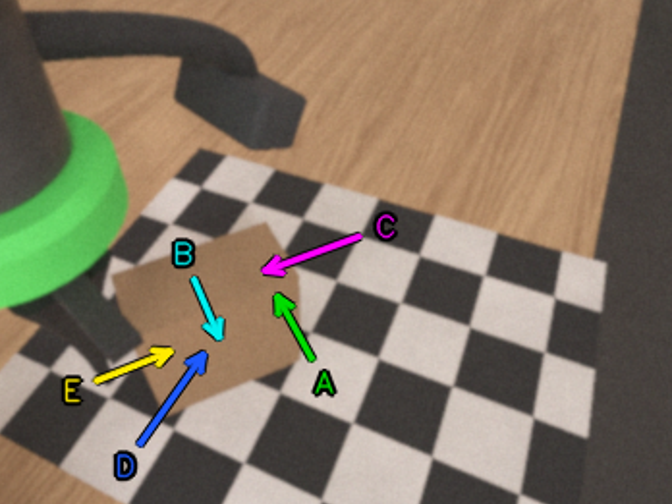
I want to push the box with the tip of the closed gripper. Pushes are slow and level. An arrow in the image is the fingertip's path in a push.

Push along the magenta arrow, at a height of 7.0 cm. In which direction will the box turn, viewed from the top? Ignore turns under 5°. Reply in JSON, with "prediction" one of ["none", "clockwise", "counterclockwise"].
{"prediction": "none"}

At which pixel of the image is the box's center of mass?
[214, 321]

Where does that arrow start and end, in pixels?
From [359, 236] to [265, 270]
